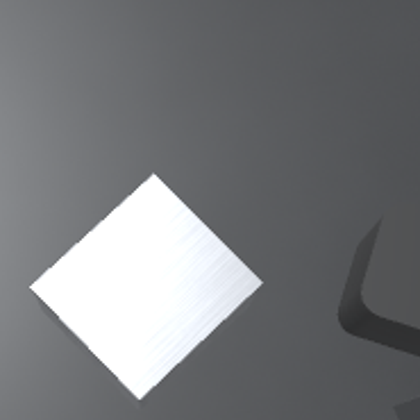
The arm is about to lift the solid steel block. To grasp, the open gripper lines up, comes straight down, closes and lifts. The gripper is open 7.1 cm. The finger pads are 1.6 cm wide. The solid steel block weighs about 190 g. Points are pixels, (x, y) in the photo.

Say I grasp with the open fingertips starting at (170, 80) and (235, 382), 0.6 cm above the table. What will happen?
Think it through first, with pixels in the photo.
Way in: clear.
The fingers overlap it by 1.5 cm from their tips.
They meet a corner or a slope.
That's too steep for friction to hold.
Answer: It slips out as the fingers close.
